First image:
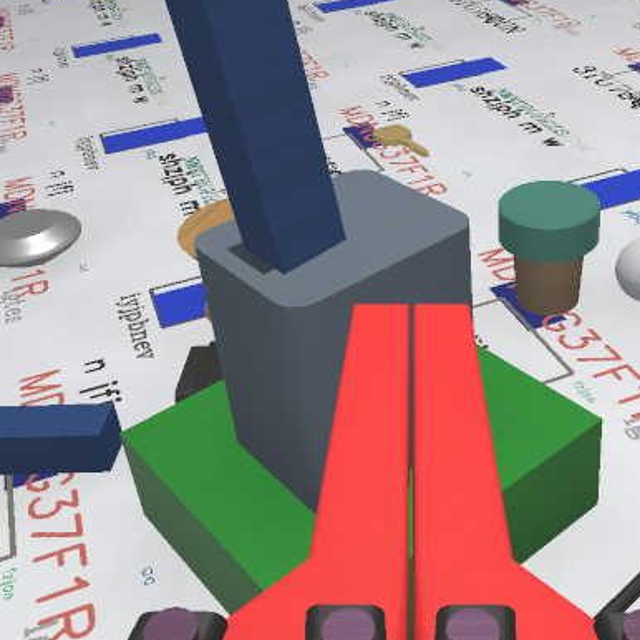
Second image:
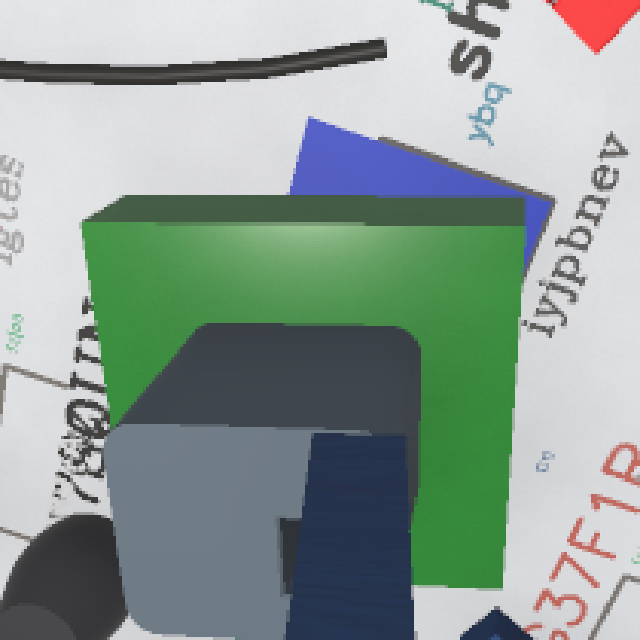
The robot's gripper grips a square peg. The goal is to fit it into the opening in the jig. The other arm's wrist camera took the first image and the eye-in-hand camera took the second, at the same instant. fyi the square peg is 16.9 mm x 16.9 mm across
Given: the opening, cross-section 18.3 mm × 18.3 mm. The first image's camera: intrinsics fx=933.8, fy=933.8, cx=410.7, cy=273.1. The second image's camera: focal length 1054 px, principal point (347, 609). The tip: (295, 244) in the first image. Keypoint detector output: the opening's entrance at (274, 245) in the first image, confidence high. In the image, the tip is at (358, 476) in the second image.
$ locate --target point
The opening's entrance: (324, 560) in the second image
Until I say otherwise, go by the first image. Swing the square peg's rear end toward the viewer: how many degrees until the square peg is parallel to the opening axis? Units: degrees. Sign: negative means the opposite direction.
-2
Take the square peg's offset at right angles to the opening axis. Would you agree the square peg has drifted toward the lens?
Yes
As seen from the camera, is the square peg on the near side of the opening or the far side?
near
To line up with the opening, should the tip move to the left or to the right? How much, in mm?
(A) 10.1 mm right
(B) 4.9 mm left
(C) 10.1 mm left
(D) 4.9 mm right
B
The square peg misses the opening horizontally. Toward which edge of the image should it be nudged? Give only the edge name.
left
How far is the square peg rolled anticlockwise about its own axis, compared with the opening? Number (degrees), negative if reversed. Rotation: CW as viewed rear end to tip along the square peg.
-1
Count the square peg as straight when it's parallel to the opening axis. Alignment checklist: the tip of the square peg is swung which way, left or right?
right
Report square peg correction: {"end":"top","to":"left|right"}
{"end":"top","to":"right"}
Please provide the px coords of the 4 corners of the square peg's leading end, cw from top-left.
(244, 248), (304, 216), (346, 239), (284, 274)
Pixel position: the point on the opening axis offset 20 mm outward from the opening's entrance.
(262, 176)
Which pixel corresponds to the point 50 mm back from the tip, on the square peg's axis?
(234, 31)
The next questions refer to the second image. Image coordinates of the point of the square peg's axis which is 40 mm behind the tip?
(354, 593)
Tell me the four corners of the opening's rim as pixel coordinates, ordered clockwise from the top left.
(279, 520), (367, 523), (368, 600), (284, 595)
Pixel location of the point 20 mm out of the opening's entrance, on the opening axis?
(309, 610)
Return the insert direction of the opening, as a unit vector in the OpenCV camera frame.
[0.13, -0.53, 0.84]
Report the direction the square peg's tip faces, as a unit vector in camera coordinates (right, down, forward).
[0.03, -0.55, 0.83]
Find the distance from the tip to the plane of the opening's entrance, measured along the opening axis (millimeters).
15.4 mm
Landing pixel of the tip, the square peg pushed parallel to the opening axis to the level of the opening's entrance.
(368, 443)
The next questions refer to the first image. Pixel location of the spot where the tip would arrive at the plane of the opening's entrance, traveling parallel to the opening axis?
(303, 301)
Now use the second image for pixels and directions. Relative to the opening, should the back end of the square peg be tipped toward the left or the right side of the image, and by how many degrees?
Toward the left side, 6 degrees
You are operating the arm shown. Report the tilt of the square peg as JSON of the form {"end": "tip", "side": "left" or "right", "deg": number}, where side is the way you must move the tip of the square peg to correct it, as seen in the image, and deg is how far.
{"end": "tip", "side": "right", "deg": 6}
